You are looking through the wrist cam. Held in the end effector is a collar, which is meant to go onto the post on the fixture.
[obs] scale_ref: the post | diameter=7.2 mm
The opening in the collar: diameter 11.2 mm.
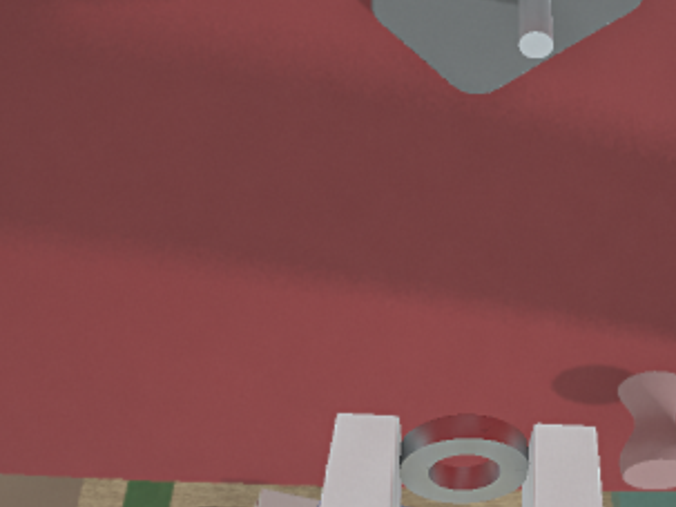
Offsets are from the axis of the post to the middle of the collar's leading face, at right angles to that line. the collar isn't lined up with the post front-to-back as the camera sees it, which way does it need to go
forward, toward the camera
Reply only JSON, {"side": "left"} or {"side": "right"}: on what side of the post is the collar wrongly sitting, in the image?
{"side": "left"}
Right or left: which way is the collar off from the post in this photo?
It's off to the left.
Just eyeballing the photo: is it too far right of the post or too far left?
It's too far left.
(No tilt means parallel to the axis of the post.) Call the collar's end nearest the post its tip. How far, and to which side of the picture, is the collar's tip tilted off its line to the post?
5° to the left
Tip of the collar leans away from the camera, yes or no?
Yes
